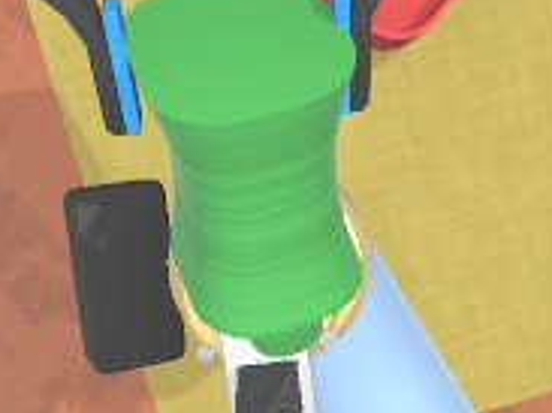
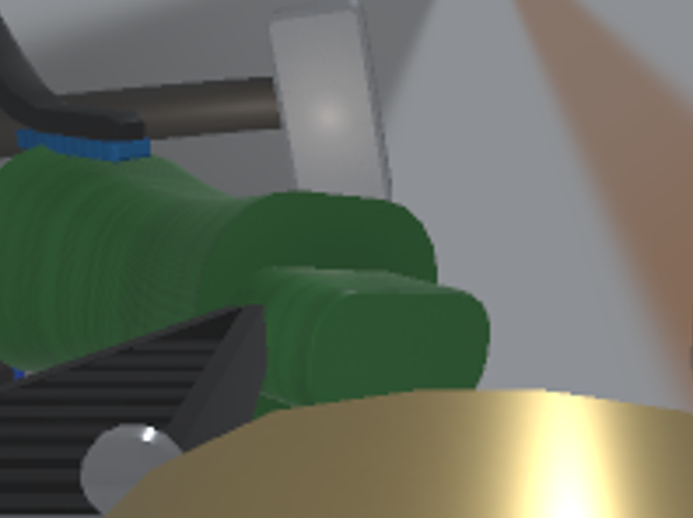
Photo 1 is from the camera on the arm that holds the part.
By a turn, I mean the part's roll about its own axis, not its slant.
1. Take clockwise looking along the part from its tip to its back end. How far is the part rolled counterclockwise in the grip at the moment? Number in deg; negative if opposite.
-14.0
